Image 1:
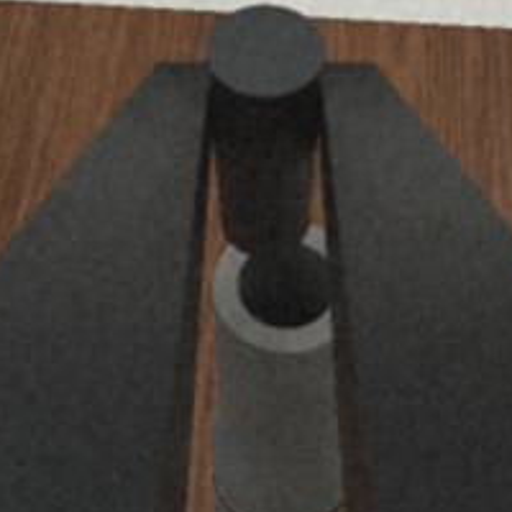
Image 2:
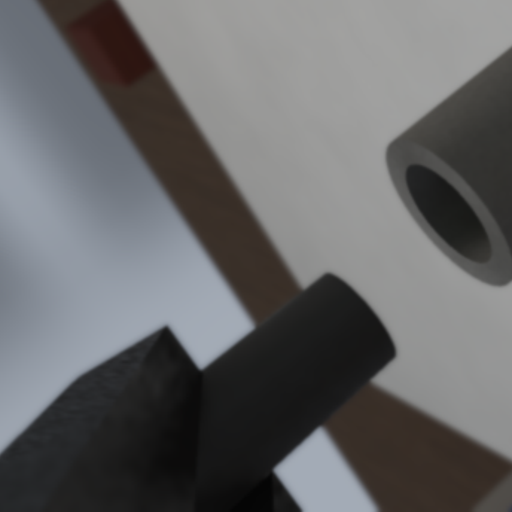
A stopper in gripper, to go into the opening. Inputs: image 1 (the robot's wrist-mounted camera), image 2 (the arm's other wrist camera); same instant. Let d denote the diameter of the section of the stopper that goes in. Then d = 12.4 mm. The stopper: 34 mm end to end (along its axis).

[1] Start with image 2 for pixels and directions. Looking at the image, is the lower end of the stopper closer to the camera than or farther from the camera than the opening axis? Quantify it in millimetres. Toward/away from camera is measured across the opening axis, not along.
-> 2.1 mm farther
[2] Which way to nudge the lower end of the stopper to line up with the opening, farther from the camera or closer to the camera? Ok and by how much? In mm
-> 2.1 mm closer
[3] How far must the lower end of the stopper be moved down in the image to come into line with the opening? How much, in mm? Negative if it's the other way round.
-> -2.2
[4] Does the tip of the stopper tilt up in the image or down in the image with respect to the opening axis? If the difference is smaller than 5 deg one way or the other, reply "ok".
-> ok
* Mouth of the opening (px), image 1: (286, 284)
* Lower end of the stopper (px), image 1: (265, 218)
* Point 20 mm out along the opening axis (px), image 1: (288, 199)
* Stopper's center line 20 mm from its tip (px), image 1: (265, 123)
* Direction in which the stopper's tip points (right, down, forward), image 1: [0.00, 0.69, 0.72]
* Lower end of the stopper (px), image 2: (359, 315)
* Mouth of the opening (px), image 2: (447, 214)
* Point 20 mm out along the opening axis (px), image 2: (306, 332)
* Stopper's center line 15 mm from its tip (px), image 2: (248, 409)
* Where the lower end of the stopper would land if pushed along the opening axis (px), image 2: (455, 234)
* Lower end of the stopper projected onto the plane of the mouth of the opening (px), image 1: (265, 276)
